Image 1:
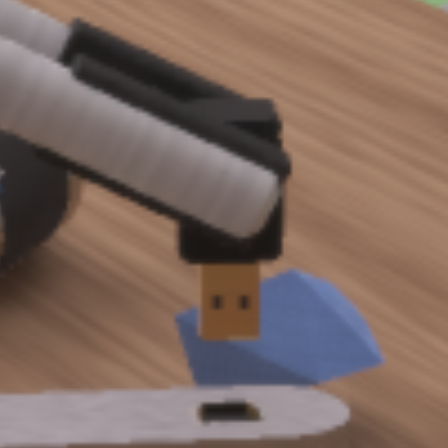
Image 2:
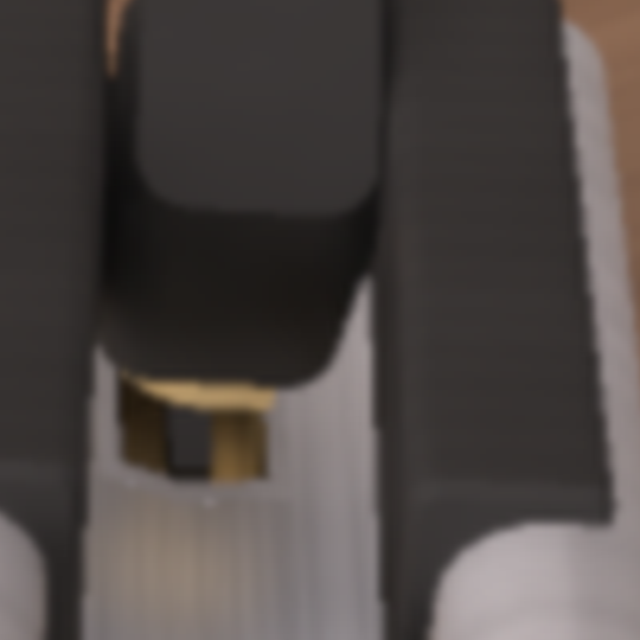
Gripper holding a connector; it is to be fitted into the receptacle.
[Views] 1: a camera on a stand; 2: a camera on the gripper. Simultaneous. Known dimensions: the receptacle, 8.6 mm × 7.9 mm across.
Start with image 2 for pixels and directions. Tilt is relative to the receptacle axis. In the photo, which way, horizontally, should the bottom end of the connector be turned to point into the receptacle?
Right
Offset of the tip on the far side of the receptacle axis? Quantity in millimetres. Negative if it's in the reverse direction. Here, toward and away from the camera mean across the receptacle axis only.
-0.1
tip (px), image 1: (228, 331)
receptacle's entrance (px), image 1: (228, 412)
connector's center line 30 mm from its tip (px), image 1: (230, 125)
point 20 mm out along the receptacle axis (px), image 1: (230, 275)
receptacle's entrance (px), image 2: (191, 405)
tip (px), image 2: (198, 329)
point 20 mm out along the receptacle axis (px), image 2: (203, 270)
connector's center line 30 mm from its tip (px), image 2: (255, 93)
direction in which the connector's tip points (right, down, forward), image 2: [-0.01, 0.36, 0.93]
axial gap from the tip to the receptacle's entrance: 12.0 mm
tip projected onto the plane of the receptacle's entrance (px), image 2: (190, 406)
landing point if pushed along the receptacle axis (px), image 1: (227, 412)
